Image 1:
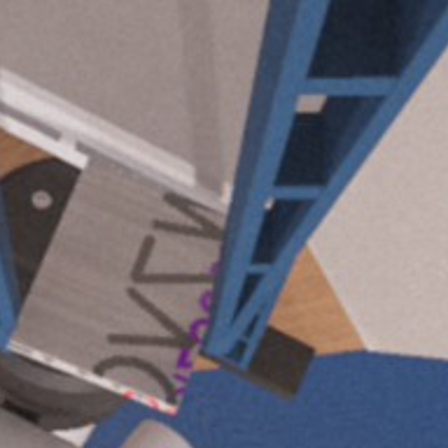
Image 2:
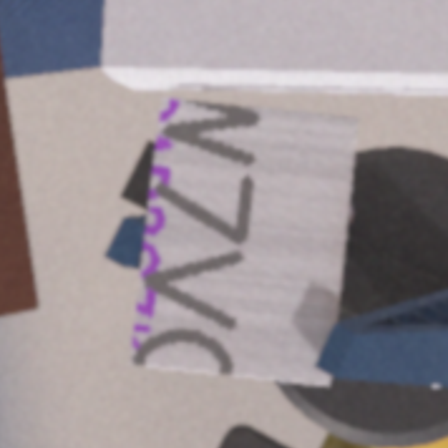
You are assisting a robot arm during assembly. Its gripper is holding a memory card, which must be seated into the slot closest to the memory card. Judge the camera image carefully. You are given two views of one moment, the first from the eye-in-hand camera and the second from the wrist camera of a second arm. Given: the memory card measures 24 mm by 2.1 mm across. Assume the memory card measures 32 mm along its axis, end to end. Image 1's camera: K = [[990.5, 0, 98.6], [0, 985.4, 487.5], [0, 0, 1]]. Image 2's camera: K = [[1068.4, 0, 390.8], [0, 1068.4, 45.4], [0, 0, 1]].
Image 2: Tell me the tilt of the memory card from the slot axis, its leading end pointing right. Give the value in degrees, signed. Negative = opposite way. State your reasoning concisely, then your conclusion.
Leading end at (260, 107)
30 mm back along its center line: (232, 356)
If it were straight, that would be at (251, 360)
The difference has a component of 19.4 px left
At about 8.47 px/mm, that's 19.4 / 8.47 = 2.3 mm
Its tail end leans asin(2.3 / 30) = 4° that way, so its leading end points right
=> +4

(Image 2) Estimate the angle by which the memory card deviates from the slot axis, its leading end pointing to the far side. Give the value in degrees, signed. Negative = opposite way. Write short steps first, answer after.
If it were straight, the memory card would be seen about 85° from end-on
It's seen about 89° from end-on
Its tail end leans 89 - 85 = 4° to the far side, so its leading end points to the near side
=> -4

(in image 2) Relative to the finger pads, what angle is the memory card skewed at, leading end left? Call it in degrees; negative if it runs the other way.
+18

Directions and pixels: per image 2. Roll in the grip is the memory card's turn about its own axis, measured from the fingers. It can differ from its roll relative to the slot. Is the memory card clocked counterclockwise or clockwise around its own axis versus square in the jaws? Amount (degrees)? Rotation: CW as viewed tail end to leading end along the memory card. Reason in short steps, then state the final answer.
Across its leading end, its midline runs from (163, 97) to (358, 117)
Square in the fingers, that would run from (169, 99) to (355, 116)
So it's rolled about 12° clockwise
=> 12° clockwise

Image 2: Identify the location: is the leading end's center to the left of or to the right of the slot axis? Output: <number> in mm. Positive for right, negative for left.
-2.3

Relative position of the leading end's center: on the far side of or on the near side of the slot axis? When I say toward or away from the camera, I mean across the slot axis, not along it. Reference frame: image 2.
far side

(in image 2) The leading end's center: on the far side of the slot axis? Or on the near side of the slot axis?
far side
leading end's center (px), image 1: (165, 192)
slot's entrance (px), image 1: (150, 183)
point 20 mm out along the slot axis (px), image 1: (94, 291)
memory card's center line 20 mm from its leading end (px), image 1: (120, 305)
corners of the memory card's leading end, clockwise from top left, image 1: (88, 155), (243, 220), (239, 228), (86, 164)
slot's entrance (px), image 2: (280, 86)
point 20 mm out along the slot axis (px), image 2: (275, 255)
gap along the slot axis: 2.3 mm
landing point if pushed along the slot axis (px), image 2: (261, 88)
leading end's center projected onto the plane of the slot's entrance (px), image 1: (171, 180)

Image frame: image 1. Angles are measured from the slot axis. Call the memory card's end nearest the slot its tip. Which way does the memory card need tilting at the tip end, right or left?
Right

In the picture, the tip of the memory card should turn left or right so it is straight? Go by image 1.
right

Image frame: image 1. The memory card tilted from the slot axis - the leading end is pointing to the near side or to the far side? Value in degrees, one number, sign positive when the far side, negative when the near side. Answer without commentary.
+4
